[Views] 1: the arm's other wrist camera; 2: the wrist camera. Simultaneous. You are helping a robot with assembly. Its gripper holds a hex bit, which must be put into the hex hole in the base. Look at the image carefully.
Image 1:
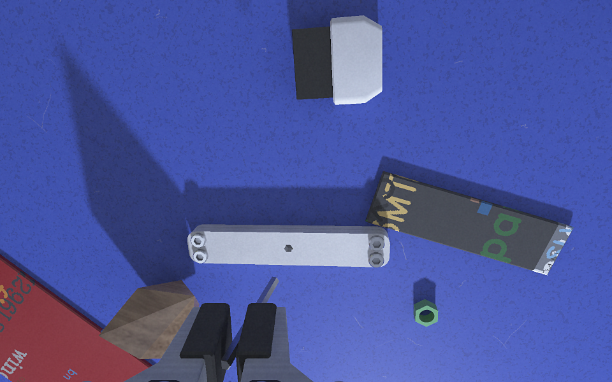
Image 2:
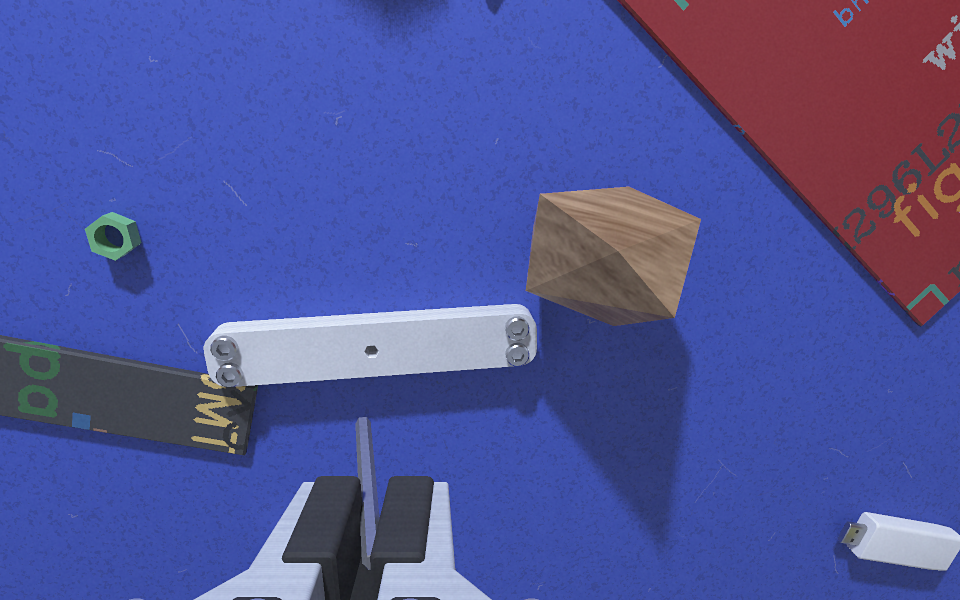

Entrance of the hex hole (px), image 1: (288, 248)
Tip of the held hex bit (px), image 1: (274, 280)
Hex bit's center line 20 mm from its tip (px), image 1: (254, 314)
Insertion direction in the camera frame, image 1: [0.10, -0.30, 0.95]
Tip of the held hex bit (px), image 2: (363, 422)
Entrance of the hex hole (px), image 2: (371, 351)
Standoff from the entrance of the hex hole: 30 mm
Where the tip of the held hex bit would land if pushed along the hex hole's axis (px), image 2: (373, 362)
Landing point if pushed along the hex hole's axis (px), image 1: (287, 241)

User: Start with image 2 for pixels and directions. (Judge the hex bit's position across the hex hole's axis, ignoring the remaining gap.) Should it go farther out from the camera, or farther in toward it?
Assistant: Farther in toward the camera, 3 mm.

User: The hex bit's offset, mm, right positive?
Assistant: 1 mm

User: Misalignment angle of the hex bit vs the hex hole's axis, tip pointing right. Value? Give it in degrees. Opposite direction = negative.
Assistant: -7.0

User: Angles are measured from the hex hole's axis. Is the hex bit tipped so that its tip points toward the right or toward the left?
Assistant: Its tip points toward the left.
